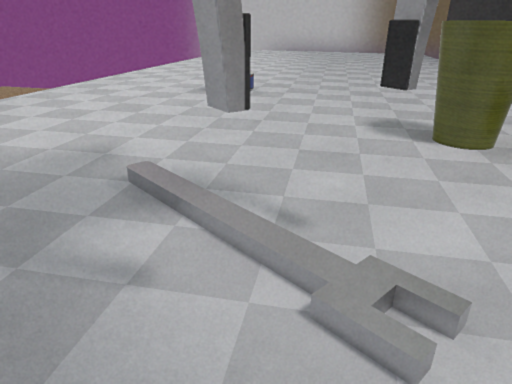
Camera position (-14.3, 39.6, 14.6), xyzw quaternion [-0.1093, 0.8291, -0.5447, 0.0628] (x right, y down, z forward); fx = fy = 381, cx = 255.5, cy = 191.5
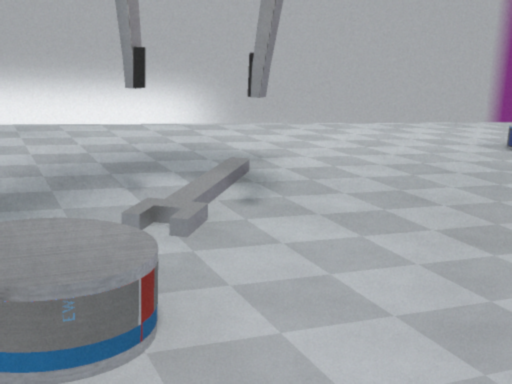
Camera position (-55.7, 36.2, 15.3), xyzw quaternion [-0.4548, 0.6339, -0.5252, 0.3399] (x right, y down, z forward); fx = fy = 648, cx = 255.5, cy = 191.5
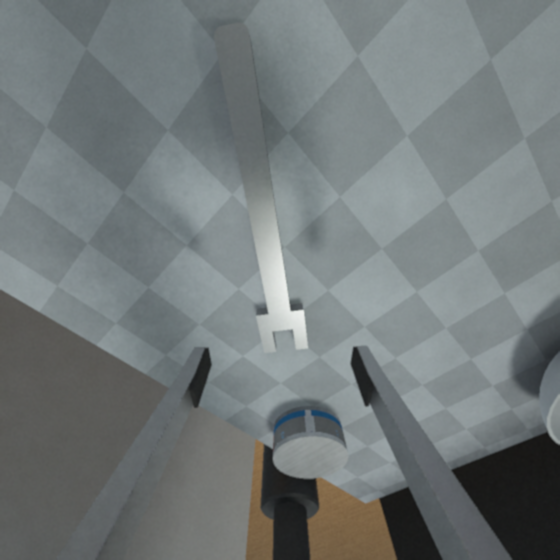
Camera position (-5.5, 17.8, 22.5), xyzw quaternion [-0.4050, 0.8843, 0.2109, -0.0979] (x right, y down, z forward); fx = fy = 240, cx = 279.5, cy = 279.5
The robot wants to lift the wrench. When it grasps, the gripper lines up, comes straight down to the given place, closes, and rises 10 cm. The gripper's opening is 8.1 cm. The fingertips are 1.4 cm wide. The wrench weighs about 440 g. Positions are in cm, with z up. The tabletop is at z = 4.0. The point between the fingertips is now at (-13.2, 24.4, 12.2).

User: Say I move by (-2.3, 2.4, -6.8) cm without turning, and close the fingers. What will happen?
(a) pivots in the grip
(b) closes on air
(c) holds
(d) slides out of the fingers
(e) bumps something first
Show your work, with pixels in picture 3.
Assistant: Open fingertips: (231, 327) and (321, 326)
Their height above the table: 1.3 cm
Way in: clear.
Between the pads: nothing. They close 0.2 cm short of it.
Answer: b

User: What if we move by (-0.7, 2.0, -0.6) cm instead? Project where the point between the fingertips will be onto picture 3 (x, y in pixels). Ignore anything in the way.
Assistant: (264, 369)

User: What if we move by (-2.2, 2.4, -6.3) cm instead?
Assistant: (276, 330)

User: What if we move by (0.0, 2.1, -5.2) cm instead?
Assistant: (260, 320)

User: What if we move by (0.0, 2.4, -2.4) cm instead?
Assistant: (254, 347)

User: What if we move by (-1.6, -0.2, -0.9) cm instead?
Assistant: (299, 358)

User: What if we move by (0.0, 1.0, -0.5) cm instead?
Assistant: (268, 358)

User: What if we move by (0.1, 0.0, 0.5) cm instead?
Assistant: (279, 360)
